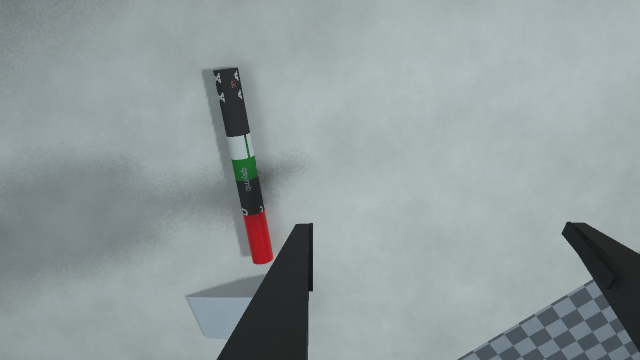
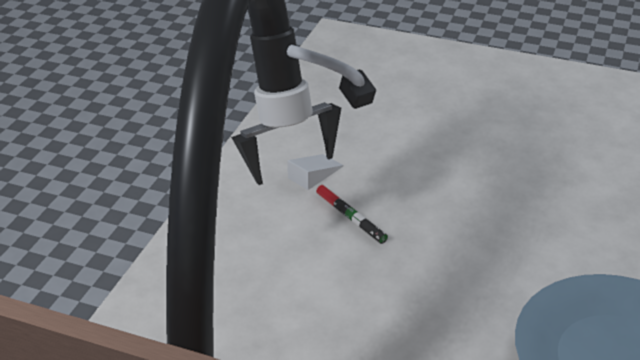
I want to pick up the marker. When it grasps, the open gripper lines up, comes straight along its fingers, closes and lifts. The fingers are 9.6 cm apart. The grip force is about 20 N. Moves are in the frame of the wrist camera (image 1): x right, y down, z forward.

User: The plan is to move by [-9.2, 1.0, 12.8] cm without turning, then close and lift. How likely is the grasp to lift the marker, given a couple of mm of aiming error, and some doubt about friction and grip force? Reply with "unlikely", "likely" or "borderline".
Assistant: borderline

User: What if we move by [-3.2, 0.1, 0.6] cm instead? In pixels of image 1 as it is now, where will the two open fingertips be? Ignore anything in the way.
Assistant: [233, 228] and [474, 227]

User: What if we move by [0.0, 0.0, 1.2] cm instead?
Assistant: [313, 224] and [544, 223]

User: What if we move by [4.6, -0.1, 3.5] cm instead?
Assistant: [412, 216] and [613, 215]

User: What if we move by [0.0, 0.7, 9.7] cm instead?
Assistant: [315, 219] and [466, 219]

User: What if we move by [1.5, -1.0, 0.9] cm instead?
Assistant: [349, 200] and [585, 199]

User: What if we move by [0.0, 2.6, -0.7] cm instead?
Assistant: [312, 301] and [575, 299]
